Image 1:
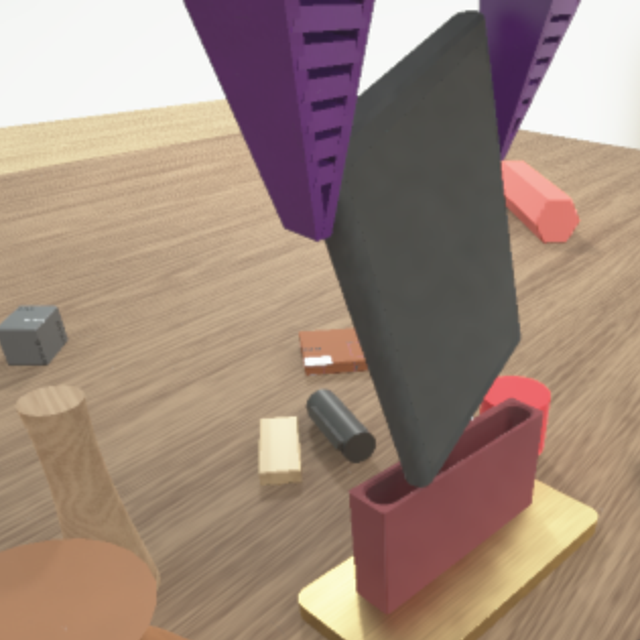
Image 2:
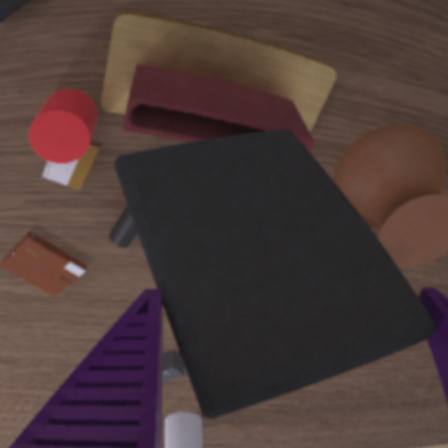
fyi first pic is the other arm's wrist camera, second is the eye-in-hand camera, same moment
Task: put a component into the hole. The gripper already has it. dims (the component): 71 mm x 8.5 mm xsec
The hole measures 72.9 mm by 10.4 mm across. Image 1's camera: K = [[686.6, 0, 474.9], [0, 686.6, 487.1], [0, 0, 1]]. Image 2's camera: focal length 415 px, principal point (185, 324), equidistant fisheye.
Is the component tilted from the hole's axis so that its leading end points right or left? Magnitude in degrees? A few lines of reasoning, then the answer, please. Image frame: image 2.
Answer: Leading end at (207, 146)
50 mm back along its center line: (265, 239)
If it were straight, that would be at (217, 235)
The difference has a component of 46.9 px right
At about 3.41 px/mm, that's 46.9 / 3.41 = 13.8 mm
Its back end leans asin(13.8 / 50) = 16° that way, so its leading end points left
Final answer: Left, 16°
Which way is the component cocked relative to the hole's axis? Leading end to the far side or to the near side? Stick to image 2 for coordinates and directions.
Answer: Near side
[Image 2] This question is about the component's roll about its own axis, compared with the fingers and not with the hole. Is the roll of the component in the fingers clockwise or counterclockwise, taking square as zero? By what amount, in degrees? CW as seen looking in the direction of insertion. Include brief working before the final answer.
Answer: Across its leading end, its midline runs from (117, 164) to (287, 136)
Square in the fingers, that would run from (117, 164) to (287, 135)
So it's rolled about 1° clockwise
Final answer: Clockwise, 1°
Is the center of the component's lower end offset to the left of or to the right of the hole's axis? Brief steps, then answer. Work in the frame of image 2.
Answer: Leading end at (207, 146), hole at (221, 132)
Gap along the axis ≈ 12.7 mm
Pushed straight in, it lands at (205, 131)
Its miss has a component of 15.7 px left
Scale that way ≈ 2.51 px/mm
Offset = 15.7 / 2.51 = 6.3 mm
Final answer: Left
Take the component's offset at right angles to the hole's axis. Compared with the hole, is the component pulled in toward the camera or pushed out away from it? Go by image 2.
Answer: Pulled in
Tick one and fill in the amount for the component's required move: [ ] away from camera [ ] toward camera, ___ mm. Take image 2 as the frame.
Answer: Away from camera, 1.7 mm
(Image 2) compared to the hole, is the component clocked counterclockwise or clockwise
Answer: counterclockwise
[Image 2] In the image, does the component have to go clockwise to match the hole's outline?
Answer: Yes.
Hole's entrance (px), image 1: (455, 447)
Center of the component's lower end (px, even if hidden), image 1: (468, 404)
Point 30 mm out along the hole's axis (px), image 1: (459, 362)
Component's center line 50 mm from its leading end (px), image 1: (439, 265)
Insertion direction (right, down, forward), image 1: [-0.05, 0.80, 0.60]
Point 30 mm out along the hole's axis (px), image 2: (229, 173)
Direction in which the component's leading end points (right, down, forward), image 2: [-0.31, -0.82, 0.49]
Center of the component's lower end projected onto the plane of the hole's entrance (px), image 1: (466, 438)
